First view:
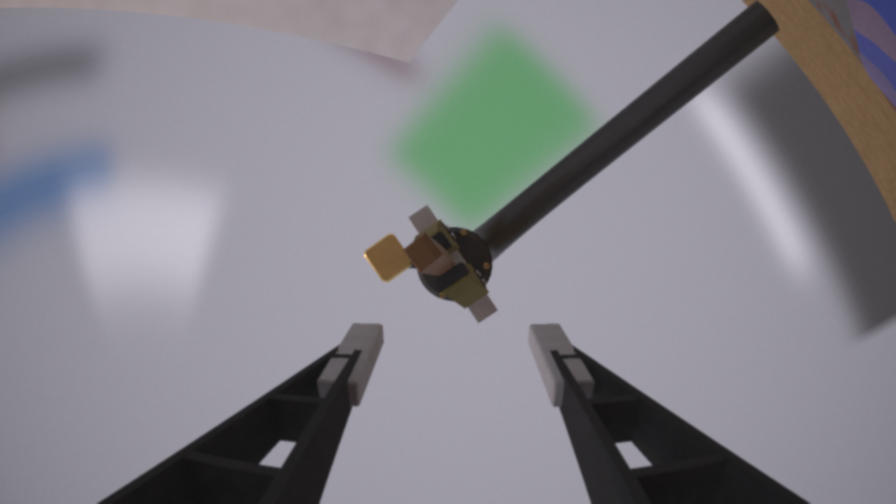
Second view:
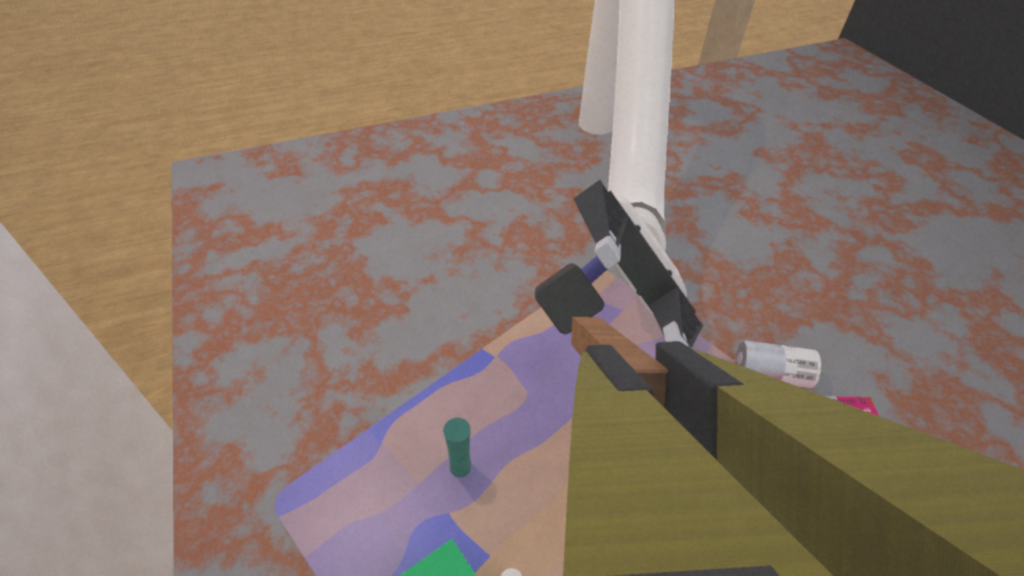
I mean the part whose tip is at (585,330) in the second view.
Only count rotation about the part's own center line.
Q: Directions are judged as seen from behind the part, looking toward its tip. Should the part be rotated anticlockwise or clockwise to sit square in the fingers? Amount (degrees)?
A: Anticlockwise, 5 deg
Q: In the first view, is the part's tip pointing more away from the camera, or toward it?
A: Toward
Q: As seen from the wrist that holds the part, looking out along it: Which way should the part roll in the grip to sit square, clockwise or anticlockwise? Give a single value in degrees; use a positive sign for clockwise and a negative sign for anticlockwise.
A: -5
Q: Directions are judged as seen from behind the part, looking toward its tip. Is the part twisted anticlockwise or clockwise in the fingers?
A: Clockwise
